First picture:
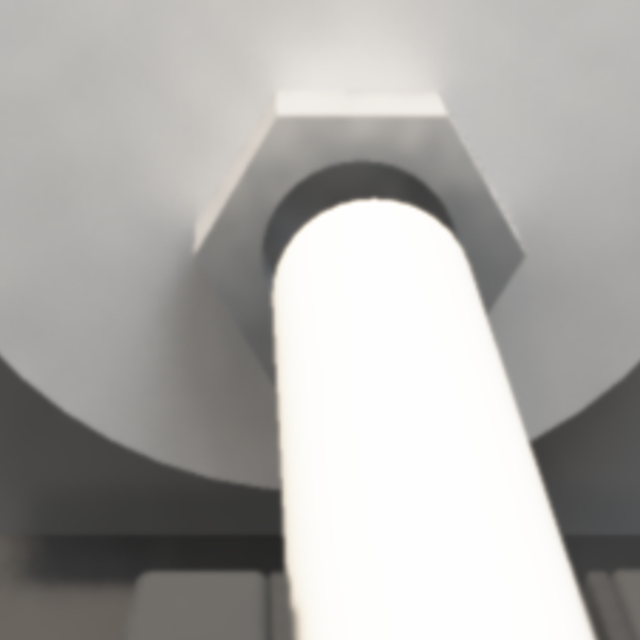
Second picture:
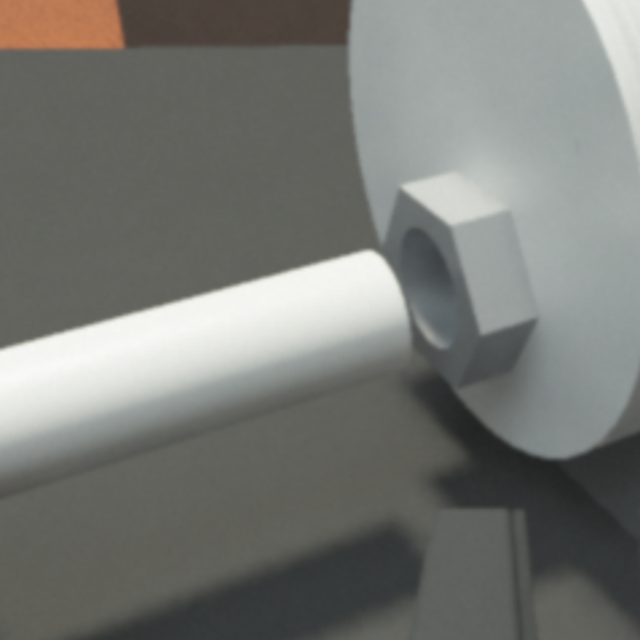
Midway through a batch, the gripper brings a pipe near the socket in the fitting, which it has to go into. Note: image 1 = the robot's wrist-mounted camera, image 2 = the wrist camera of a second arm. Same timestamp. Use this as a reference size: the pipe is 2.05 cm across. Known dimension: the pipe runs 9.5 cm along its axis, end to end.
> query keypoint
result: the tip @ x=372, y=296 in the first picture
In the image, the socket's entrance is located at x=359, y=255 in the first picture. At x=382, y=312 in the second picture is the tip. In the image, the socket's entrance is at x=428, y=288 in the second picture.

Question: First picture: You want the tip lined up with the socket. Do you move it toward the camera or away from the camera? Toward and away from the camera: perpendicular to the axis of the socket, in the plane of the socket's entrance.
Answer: toward
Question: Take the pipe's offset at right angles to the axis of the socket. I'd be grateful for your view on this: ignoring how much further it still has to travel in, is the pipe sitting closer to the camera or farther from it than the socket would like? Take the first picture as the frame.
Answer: farther
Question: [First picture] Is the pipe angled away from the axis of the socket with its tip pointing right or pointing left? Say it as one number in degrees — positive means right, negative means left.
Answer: 0
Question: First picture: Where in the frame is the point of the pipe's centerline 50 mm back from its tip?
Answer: x=413, y=509
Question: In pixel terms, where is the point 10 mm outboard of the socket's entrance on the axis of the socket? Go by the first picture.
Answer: x=365, y=286
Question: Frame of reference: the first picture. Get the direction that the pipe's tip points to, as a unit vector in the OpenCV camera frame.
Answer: [0.02, -0.30, 0.95]
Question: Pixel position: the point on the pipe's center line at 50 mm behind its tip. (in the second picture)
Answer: x=78, y=401
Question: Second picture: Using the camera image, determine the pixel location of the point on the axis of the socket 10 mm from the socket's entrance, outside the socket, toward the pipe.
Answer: x=374, y=303
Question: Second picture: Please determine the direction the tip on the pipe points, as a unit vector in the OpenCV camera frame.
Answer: [0.88, -0.26, 0.40]
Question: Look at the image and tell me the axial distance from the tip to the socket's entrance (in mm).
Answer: 9 mm
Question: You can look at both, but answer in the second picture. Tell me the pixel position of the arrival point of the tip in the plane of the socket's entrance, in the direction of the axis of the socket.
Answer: x=430, y=297
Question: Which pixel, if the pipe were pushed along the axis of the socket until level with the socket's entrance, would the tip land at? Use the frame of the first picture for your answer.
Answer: x=367, y=268
